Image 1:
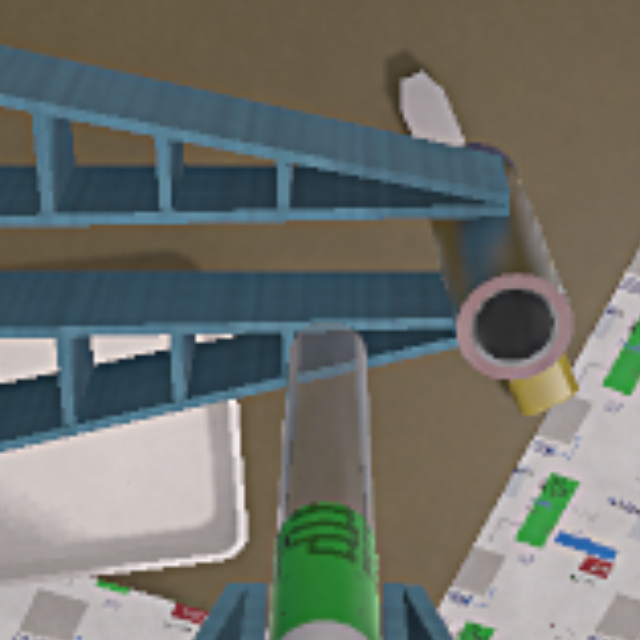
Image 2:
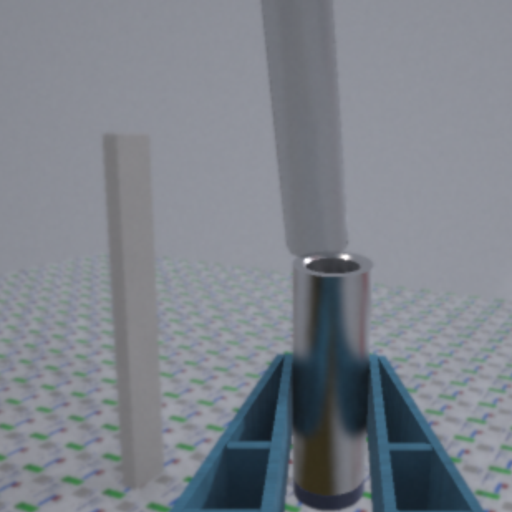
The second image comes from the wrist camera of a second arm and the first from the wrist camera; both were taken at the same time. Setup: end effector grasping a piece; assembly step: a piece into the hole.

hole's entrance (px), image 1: [514, 327]
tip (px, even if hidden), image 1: [327, 354]
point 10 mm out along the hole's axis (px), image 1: [525, 363]
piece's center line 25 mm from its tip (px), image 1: [326, 440]
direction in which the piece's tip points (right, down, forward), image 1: [-0.04, -0.37, 0.93]
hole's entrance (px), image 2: [333, 263]
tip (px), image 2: [318, 248]
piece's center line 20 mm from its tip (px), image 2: [306, 107]
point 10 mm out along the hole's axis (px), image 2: [334, 210]
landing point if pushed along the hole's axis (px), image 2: [317, 313]
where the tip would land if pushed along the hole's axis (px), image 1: [324, 317]

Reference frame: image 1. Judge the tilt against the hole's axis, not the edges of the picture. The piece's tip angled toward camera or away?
away

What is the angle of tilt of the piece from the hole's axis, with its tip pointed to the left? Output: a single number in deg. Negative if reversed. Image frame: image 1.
-1

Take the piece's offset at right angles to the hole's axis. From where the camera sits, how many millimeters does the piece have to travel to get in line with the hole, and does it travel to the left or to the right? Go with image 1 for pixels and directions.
23 mm, to the right

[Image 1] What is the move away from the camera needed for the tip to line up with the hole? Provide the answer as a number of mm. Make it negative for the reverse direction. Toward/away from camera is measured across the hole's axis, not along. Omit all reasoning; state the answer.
6

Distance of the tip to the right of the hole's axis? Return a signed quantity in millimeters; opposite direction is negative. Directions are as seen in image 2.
-2
